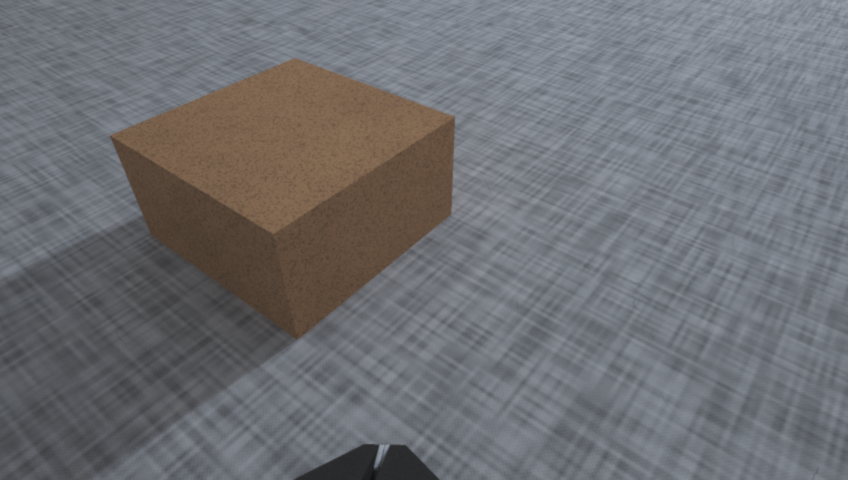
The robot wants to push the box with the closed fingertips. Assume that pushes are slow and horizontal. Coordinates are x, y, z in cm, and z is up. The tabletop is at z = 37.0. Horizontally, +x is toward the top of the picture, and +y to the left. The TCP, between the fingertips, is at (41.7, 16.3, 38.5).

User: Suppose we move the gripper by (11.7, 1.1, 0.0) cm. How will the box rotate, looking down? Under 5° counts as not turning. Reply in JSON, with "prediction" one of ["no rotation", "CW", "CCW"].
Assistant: {"prediction": "CCW"}
